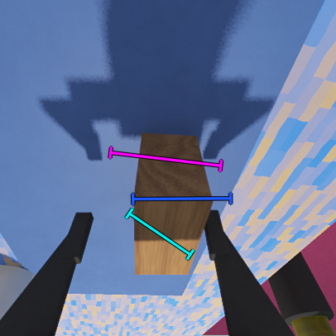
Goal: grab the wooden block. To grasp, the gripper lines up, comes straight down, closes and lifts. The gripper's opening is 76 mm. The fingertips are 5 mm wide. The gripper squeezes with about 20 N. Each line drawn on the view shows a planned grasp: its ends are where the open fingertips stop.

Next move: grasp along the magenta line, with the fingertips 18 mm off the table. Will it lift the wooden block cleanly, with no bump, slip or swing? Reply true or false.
true
